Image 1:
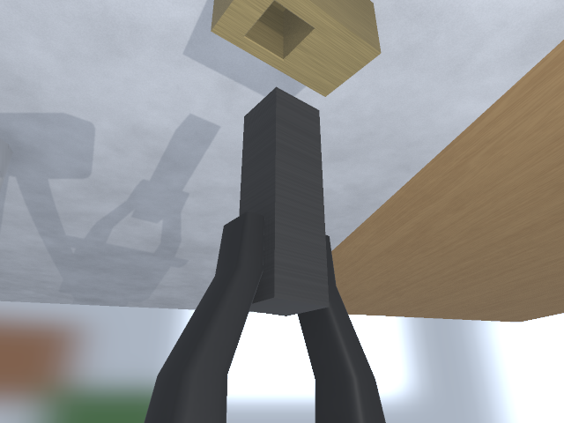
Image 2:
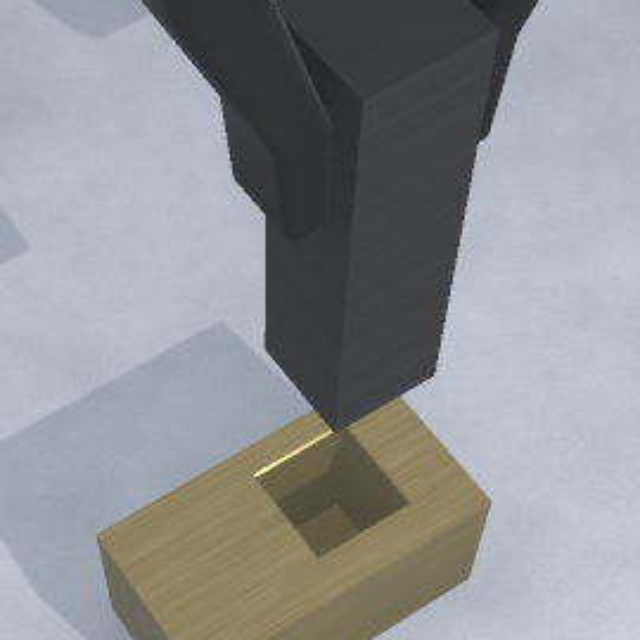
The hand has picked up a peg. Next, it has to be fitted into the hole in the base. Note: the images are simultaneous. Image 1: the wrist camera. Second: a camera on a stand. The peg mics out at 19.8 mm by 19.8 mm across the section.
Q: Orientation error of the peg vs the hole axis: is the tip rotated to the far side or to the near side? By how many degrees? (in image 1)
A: 0°
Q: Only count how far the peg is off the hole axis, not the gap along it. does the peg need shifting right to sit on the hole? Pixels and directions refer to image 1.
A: no
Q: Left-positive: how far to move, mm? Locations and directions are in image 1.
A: 0.7 mm
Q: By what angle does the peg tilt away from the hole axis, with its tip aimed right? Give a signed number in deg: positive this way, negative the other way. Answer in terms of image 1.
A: 0
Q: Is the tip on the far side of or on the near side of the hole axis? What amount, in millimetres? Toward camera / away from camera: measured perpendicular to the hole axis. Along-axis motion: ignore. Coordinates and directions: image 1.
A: near side, 1.1 mm
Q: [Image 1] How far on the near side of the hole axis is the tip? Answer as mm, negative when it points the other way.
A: 1.1
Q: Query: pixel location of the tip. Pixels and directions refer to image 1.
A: [281, 113]
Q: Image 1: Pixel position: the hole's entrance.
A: [279, 33]
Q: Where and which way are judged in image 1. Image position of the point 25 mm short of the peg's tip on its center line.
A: [281, 171]
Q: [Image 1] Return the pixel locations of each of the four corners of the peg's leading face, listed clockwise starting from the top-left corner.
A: [244, 116], [276, 86], [319, 110], [285, 135]
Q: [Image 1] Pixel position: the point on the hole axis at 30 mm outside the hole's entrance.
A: [279, 88]
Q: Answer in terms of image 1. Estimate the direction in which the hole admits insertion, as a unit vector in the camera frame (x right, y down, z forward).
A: [0.00, -0.90, 0.43]
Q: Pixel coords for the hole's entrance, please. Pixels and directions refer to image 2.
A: [332, 488]
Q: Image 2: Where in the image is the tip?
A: [349, 362]
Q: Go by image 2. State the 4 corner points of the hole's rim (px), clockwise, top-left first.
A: [255, 475], [344, 424], [409, 501], [318, 556]
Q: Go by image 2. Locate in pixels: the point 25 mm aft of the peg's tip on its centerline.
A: [358, 263]
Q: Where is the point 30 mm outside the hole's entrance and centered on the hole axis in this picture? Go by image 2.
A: [339, 401]
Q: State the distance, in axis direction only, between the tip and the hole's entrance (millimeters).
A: 43.0 mm
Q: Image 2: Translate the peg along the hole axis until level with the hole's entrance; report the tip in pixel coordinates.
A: [336, 493]
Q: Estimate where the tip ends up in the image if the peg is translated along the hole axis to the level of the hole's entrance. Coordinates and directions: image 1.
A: [281, 30]
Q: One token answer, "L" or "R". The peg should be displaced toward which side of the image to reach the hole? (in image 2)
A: L
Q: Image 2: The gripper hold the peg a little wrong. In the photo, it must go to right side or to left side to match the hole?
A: Left side
